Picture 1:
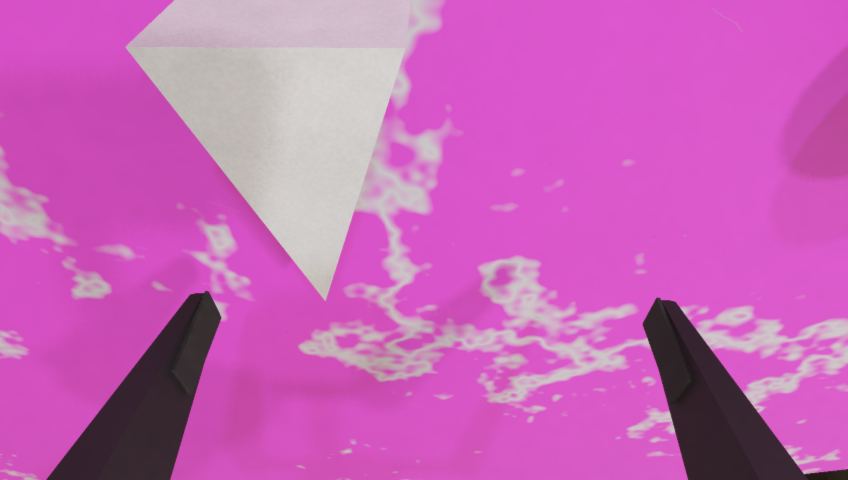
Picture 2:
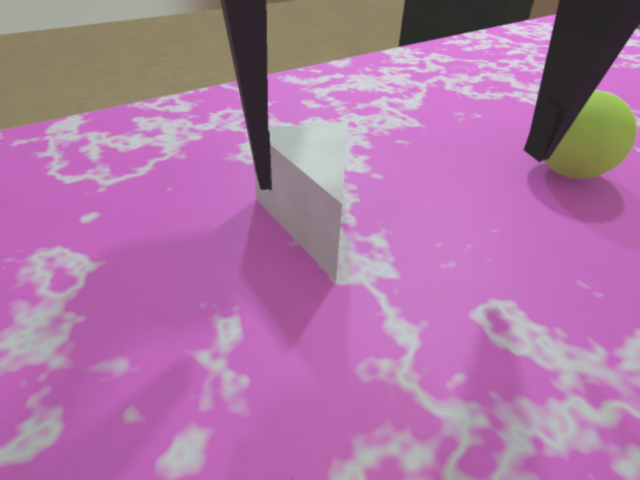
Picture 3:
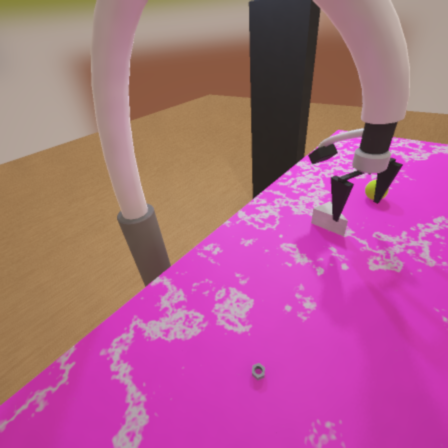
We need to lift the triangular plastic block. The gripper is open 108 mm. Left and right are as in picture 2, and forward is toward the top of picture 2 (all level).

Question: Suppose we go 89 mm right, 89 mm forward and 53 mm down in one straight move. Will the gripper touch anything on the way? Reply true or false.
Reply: true
